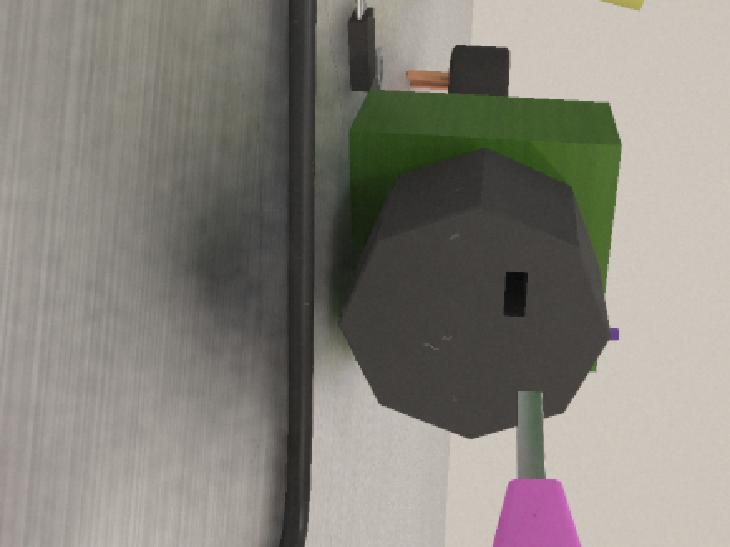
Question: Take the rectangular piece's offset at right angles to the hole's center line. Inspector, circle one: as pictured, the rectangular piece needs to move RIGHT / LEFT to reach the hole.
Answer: Left
